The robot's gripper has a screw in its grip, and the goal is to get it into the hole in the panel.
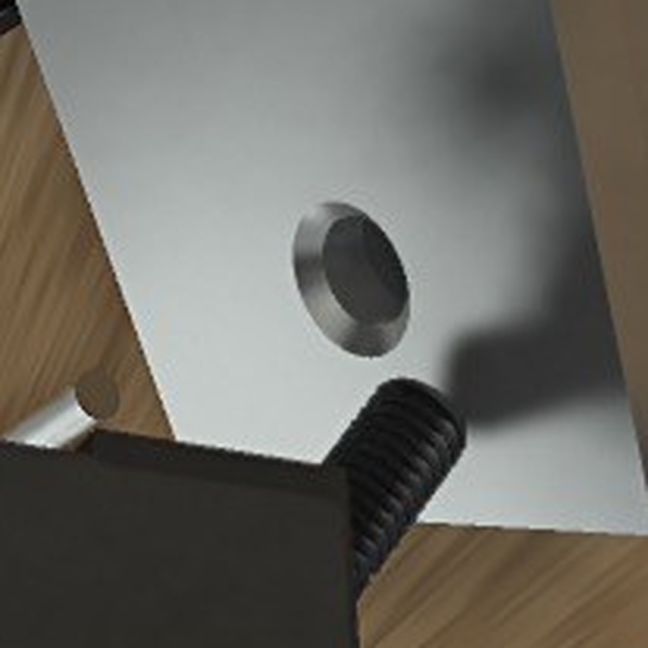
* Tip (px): (421, 419)
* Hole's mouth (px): (350, 281)
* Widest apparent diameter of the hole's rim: 118 px
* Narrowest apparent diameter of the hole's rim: 76 px
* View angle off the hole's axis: 48°
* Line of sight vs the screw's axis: 52°
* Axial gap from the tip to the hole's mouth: 4 mm
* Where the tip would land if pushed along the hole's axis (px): (447, 401)

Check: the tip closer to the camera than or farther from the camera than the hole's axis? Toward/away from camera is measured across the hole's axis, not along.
Closer

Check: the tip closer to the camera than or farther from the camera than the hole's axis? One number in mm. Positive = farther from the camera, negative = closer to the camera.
-4
